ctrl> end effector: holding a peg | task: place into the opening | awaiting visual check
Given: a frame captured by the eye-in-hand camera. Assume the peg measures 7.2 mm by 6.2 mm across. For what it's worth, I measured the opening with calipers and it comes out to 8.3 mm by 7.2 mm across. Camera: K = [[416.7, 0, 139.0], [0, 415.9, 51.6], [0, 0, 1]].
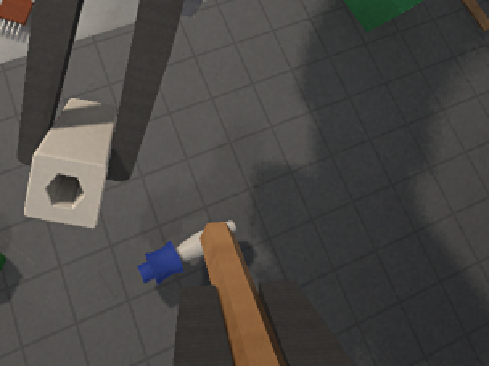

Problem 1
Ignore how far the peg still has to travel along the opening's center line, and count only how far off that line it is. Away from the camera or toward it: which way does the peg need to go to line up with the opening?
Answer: toward

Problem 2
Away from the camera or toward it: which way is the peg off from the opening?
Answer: away

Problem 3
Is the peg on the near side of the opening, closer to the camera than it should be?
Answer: No

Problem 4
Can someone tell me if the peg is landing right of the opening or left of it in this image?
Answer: It's landing right of it.

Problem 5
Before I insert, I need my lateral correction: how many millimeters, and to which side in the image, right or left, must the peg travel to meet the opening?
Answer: 31.8 mm, left

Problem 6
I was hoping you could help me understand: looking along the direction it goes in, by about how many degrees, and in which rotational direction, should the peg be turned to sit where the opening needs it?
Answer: 16.1° clockwise

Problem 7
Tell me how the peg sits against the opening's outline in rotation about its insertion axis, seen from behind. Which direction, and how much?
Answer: Counterclockwise, 16.1 degrees
